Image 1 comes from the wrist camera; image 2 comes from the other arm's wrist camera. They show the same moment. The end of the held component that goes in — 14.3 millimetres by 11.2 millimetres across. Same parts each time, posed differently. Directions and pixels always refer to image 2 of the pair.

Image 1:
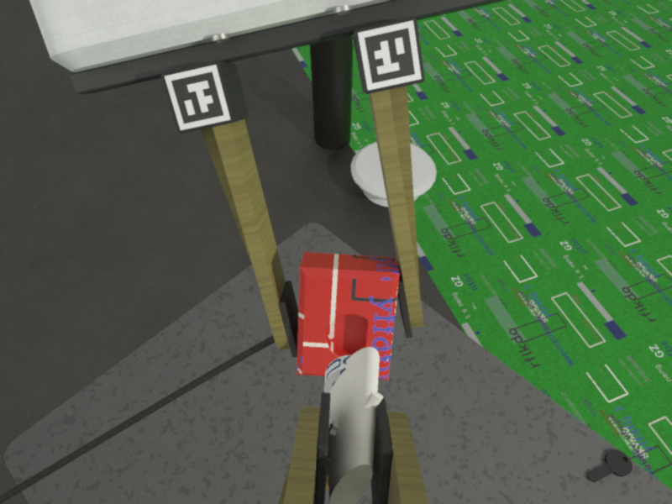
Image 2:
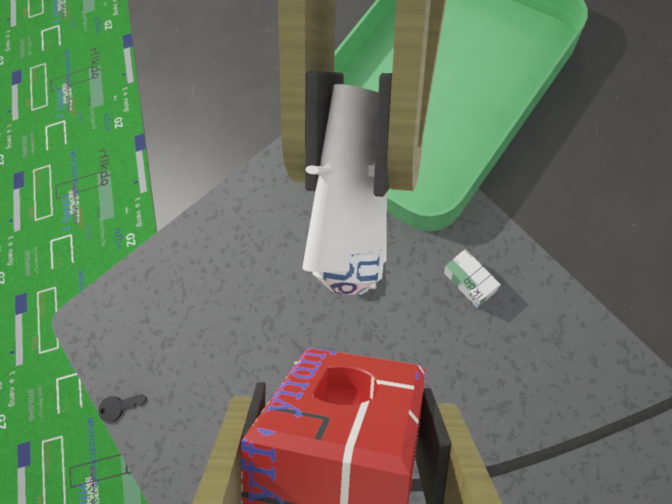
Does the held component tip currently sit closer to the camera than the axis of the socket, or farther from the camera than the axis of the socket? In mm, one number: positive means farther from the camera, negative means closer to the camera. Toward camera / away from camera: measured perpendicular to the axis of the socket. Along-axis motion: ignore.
-3.1
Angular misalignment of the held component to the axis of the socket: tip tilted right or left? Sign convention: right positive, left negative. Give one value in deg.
-1
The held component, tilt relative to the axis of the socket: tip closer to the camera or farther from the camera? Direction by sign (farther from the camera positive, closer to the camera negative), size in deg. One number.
-5
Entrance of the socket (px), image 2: (342, 383)
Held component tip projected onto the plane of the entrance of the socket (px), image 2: (339, 391)
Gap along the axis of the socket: 23.0 mm

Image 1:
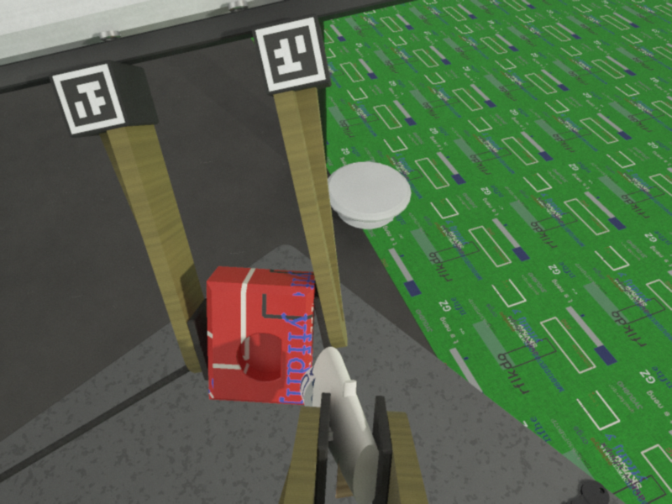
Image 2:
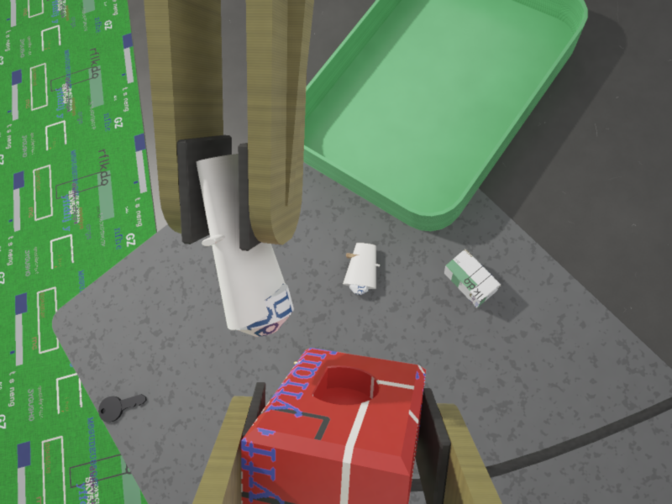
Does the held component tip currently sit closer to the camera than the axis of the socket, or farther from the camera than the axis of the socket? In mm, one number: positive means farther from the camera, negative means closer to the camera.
+4.8
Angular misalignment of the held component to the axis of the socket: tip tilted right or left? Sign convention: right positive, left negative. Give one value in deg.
+16
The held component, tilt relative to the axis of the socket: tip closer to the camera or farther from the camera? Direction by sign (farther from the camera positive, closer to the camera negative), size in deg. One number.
-4
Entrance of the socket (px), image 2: (342, 383)
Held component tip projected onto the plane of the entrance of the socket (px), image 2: (265, 371)
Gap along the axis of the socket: 10.1 mm

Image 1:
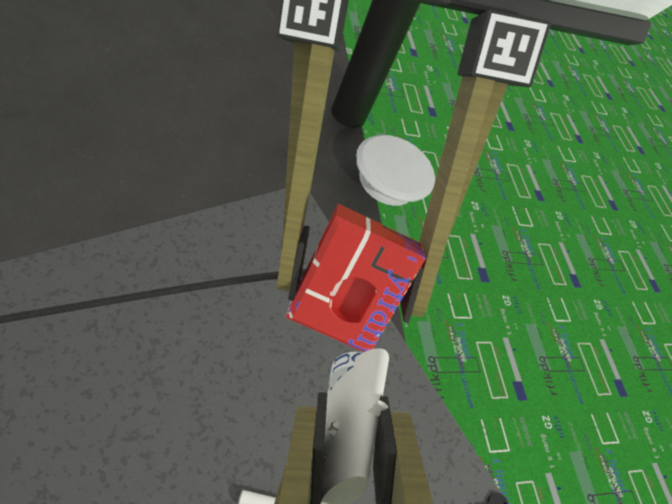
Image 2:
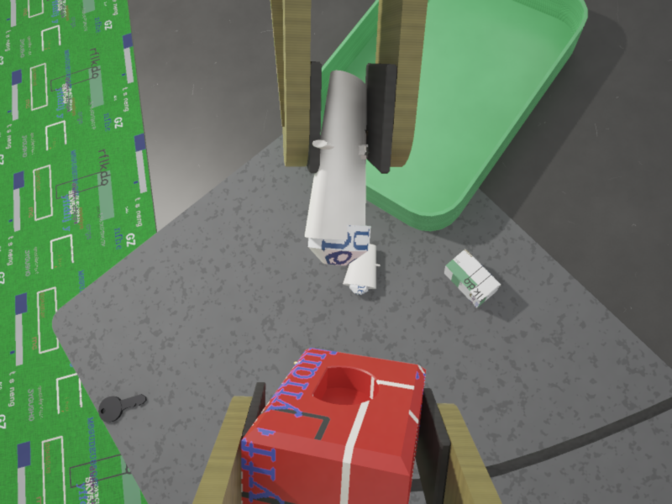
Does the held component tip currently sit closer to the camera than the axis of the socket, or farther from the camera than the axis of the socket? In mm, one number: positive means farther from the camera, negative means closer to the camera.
+5.3
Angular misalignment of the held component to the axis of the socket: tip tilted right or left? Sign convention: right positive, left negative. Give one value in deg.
-1
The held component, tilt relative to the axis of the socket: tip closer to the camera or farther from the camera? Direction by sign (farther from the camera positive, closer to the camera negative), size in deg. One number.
-11
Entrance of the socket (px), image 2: (342, 383)
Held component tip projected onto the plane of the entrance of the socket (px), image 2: (329, 371)
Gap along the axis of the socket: 26.2 mm

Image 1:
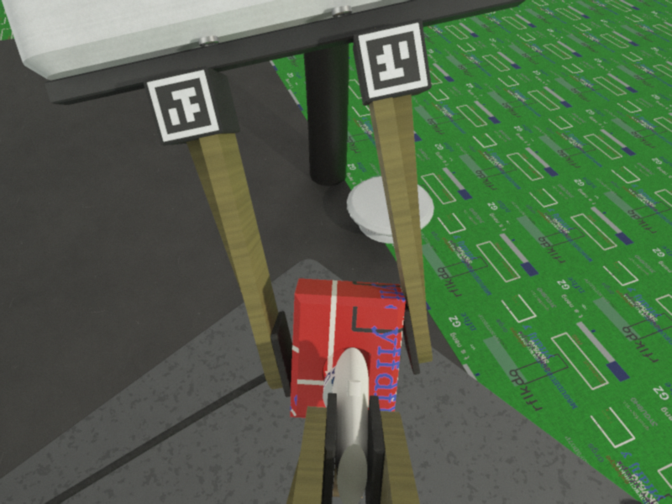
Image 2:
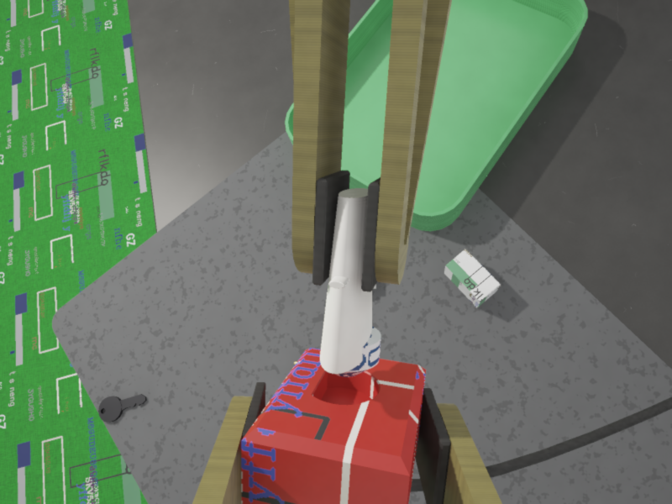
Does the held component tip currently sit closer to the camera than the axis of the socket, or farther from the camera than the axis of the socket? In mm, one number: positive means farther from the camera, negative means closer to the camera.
-0.1
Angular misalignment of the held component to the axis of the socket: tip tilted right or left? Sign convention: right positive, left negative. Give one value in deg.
0
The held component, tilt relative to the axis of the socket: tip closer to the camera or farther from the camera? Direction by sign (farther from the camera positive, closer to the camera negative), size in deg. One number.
0
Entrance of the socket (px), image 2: (342, 383)
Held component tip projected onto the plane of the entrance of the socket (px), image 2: (344, 384)
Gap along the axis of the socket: 3.5 mm

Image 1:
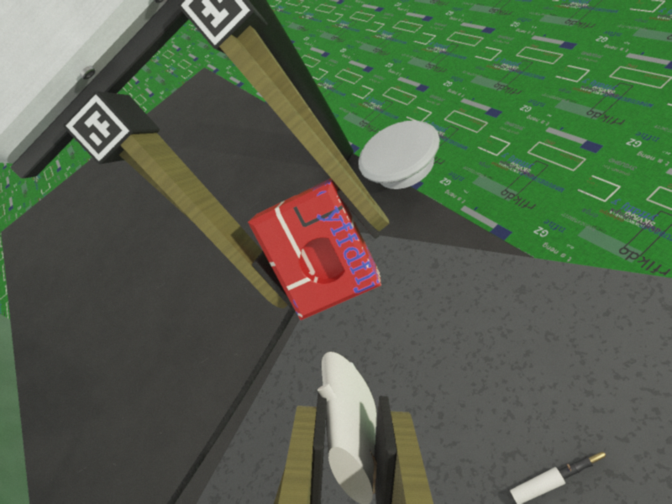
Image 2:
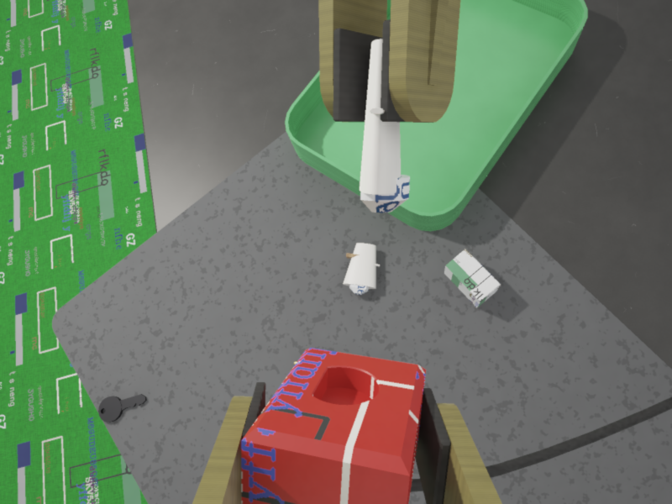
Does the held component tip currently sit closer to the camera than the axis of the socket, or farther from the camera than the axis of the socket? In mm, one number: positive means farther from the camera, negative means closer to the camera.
+25.6
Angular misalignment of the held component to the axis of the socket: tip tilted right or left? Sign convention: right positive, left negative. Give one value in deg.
+2
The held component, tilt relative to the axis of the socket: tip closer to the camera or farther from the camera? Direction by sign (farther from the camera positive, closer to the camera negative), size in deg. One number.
-1
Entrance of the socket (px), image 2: (342, 383)
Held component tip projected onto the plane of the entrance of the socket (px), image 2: (370, 337)
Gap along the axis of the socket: 34.9 mm

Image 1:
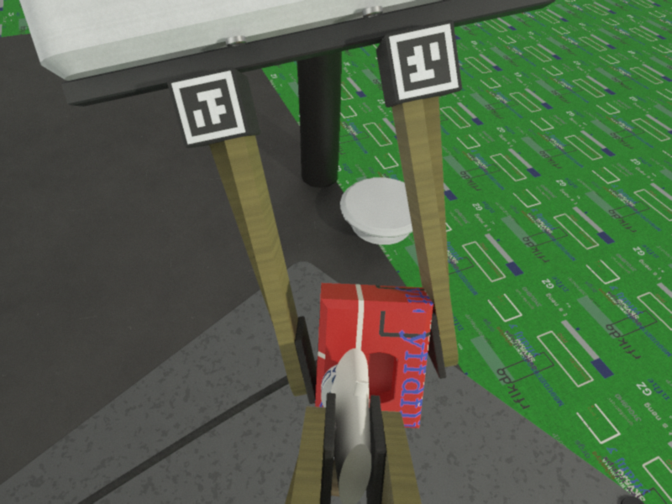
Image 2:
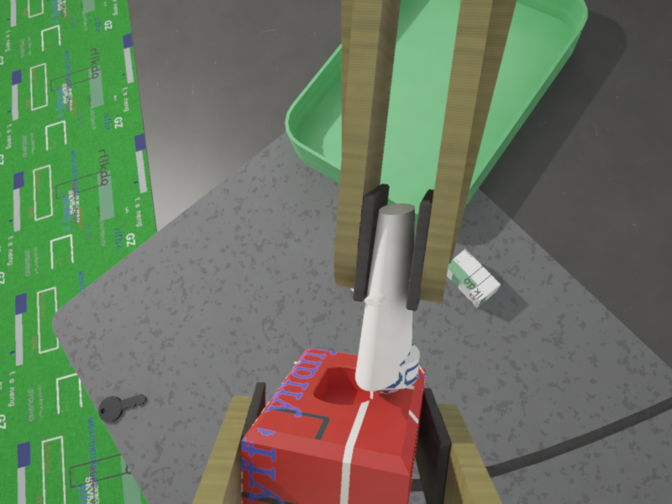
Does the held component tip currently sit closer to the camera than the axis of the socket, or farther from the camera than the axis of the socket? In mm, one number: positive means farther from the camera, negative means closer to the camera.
-1.3
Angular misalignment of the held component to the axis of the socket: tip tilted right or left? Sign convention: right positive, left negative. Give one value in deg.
0
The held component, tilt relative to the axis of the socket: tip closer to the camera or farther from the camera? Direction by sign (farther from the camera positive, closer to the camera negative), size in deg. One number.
0
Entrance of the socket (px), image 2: (342, 383)
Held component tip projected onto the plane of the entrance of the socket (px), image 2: (382, 390)
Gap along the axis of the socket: 1.0 mm
